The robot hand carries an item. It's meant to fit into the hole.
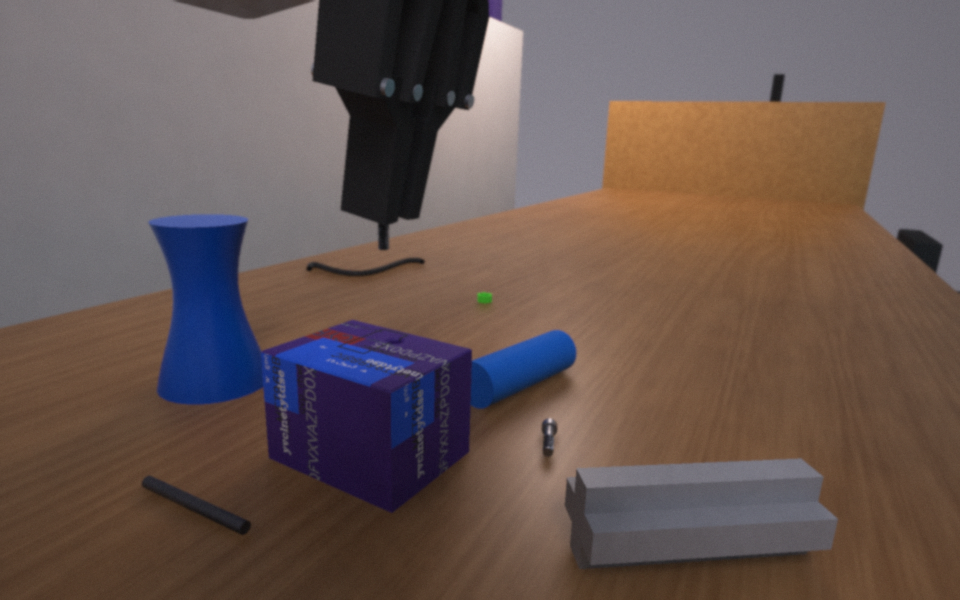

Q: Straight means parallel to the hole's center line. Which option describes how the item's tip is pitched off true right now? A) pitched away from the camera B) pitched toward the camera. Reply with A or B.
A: A
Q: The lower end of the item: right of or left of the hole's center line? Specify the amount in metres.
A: 0.0036 m left
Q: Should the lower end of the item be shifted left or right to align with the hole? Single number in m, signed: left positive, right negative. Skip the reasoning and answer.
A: -0.0036
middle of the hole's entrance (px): [395, 340]
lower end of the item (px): [383, 248]
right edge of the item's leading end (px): [389, 248]
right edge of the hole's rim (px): [402, 340]
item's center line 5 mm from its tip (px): [383, 234]
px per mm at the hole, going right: 2.8
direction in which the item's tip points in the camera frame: [-0.06, 0.89, 0.45]
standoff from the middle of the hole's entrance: 0.0330 m
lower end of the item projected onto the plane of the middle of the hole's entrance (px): [384, 339]
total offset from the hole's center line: 0.0038 m
